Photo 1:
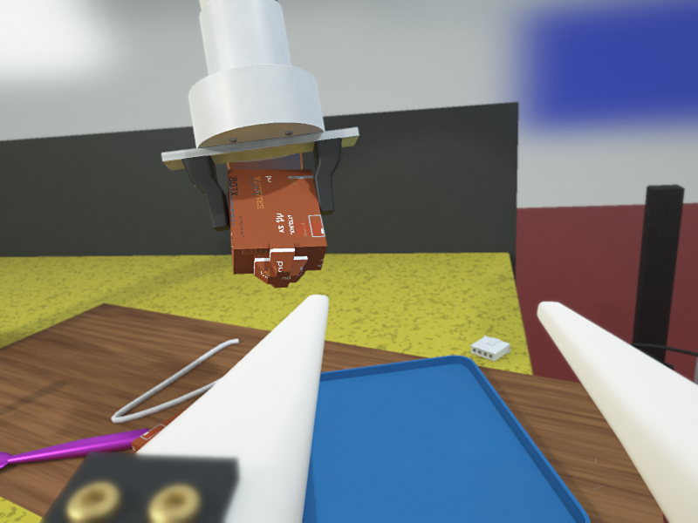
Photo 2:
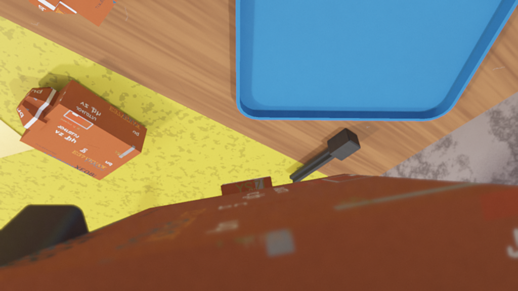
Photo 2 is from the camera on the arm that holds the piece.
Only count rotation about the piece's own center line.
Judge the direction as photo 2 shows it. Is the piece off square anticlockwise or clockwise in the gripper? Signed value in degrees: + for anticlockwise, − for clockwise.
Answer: 10
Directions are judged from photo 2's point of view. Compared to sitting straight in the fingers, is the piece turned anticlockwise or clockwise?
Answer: Anticlockwise
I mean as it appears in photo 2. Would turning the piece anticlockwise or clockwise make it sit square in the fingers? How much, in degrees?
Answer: 10° clockwise
